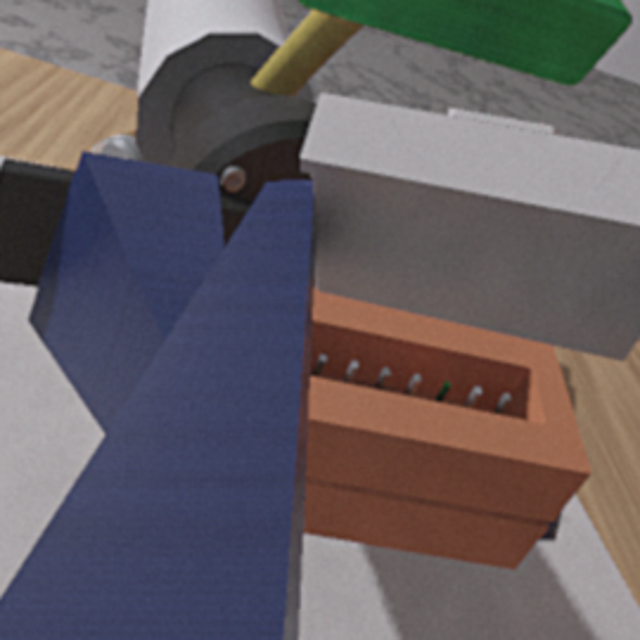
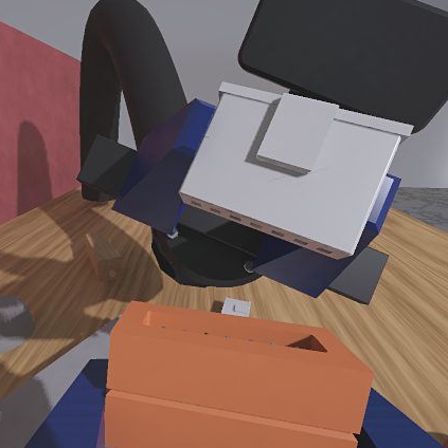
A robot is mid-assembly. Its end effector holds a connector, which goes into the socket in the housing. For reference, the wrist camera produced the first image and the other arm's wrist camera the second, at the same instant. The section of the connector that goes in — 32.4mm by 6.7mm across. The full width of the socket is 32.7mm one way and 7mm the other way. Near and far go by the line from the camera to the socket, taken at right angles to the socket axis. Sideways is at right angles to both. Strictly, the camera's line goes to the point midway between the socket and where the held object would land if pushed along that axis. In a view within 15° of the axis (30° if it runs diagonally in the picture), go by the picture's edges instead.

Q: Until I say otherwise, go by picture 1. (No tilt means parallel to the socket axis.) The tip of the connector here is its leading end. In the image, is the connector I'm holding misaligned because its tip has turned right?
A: Yes

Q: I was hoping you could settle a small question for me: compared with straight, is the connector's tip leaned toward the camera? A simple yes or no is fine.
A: No

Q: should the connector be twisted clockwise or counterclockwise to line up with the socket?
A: counterclockwise

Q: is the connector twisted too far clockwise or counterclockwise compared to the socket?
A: clockwise

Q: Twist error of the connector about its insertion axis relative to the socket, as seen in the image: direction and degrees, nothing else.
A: clockwise 10°

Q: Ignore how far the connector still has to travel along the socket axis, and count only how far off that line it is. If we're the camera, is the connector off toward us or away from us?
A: toward us

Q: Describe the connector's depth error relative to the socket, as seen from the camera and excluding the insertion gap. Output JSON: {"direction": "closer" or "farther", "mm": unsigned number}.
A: {"direction": "closer", "mm": 5.4}

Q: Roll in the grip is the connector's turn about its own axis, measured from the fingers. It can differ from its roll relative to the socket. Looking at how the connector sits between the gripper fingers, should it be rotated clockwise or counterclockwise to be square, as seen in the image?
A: Counterclockwise

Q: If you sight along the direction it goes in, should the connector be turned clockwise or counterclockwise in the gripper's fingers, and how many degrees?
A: Counterclockwise, 12 degrees

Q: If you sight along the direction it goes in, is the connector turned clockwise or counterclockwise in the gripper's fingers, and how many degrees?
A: Clockwise, 12 degrees
